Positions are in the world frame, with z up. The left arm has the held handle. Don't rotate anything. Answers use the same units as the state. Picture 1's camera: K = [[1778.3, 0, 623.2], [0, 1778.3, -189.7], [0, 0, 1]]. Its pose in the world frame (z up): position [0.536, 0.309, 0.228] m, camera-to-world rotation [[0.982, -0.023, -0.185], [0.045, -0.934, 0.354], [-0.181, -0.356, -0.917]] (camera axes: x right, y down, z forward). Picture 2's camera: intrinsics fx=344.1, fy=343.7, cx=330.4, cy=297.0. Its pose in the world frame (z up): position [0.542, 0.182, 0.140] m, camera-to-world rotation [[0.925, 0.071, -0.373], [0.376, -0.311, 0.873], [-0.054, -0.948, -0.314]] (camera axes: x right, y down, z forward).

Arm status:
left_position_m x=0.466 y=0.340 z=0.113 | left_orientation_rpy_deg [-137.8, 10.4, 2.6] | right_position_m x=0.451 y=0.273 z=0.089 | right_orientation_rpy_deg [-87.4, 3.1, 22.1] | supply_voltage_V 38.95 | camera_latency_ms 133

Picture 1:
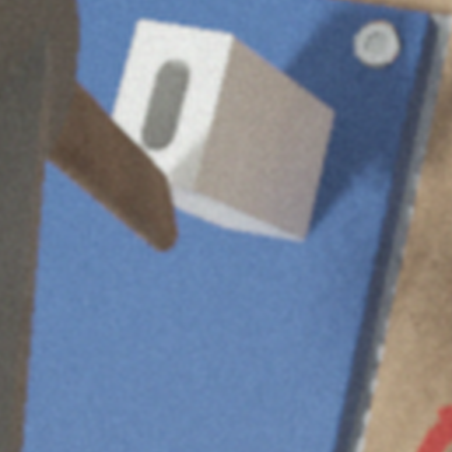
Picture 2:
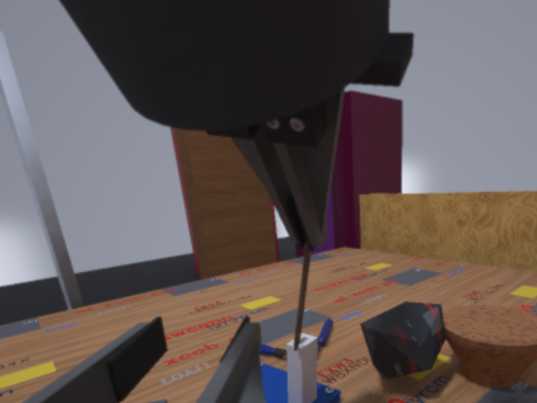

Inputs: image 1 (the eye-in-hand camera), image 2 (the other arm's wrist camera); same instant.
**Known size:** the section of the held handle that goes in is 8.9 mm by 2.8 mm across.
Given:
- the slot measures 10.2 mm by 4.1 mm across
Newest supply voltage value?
38.95 V
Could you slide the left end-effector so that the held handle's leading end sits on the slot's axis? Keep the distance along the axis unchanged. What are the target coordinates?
x=0.464 y=0.352 z=0.113
